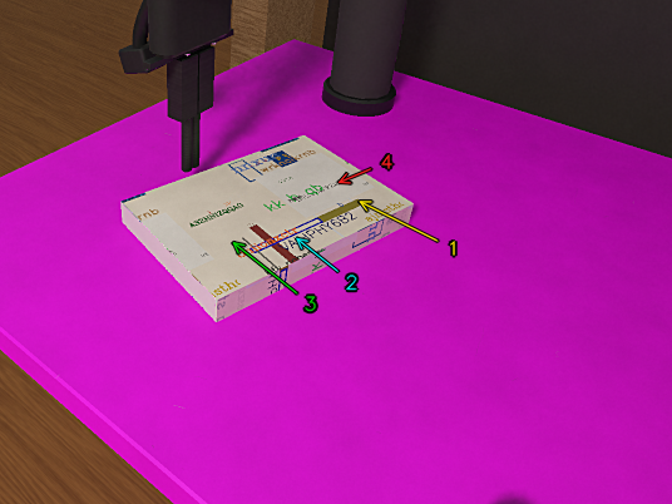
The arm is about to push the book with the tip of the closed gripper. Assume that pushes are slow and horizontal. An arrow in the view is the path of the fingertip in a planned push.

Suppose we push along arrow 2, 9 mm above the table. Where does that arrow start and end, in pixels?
From (337, 271) to (297, 238)

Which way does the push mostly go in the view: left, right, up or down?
left

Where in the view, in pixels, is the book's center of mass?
(267, 213)

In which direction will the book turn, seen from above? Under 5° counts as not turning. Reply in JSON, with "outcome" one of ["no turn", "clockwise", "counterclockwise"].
{"outcome": "no turn"}
